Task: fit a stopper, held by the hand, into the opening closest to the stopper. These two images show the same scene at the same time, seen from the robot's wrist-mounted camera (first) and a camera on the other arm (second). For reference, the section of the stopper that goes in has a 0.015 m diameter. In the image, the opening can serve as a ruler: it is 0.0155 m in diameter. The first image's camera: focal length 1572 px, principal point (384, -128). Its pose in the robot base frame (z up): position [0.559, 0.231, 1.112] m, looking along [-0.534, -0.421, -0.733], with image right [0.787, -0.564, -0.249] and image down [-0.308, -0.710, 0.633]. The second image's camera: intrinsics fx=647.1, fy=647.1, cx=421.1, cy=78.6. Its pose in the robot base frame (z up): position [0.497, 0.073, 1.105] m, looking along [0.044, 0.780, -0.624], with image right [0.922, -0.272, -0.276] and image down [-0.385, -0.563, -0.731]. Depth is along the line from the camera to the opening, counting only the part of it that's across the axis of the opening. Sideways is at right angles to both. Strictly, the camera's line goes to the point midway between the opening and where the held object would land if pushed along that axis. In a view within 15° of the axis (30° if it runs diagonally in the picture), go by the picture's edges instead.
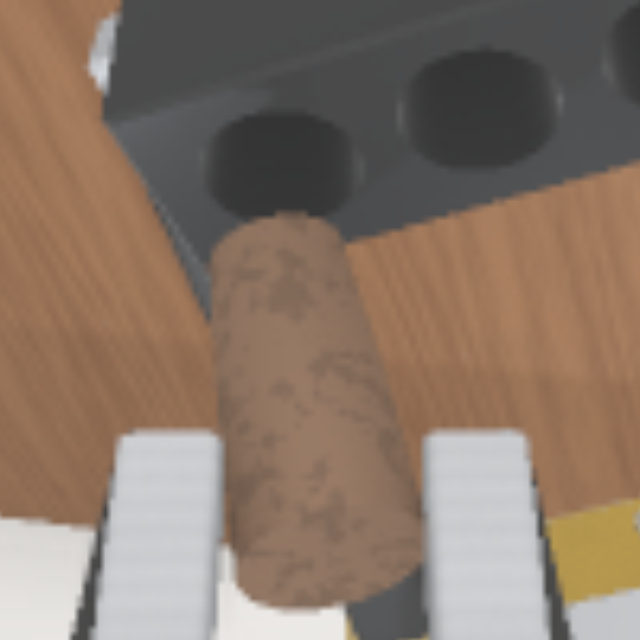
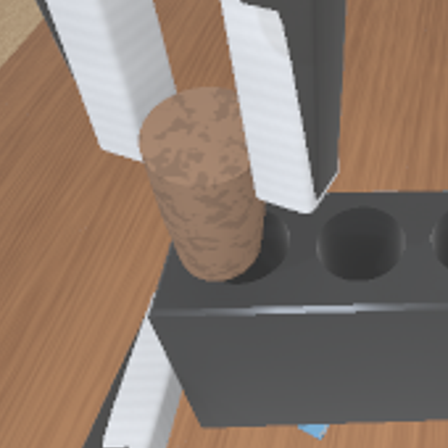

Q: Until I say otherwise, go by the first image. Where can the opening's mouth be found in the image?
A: (281, 169)
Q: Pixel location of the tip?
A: (276, 258)
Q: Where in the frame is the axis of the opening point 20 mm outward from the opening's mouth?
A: (274, 340)
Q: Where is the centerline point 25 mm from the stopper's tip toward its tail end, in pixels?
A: (323, 506)
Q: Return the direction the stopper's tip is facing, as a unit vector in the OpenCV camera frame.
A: [-0.20, -0.62, 0.75]
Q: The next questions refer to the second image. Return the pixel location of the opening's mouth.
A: (245, 244)
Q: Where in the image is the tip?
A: (220, 243)
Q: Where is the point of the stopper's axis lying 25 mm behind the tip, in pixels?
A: (207, 154)
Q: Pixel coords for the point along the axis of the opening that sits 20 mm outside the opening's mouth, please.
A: (224, 166)
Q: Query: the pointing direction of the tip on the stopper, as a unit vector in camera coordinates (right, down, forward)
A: [-0.16, 0.66, 0.73]
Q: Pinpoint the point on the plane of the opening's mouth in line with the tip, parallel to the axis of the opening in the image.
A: (227, 267)
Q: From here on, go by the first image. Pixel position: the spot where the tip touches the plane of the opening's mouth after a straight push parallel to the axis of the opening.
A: (279, 205)
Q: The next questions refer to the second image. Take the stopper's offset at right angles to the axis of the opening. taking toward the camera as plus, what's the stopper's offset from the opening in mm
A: +3.3 mm
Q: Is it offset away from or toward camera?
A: Toward
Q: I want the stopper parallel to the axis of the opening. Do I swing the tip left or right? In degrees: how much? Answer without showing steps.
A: Right, 4°
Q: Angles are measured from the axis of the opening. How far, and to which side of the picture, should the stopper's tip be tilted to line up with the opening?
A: 4° to the right
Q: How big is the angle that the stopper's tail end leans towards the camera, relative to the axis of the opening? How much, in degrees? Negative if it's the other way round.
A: 11
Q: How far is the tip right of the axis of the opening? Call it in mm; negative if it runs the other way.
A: -3.7
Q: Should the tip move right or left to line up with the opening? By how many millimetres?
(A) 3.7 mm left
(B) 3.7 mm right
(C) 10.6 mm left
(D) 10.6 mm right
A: B
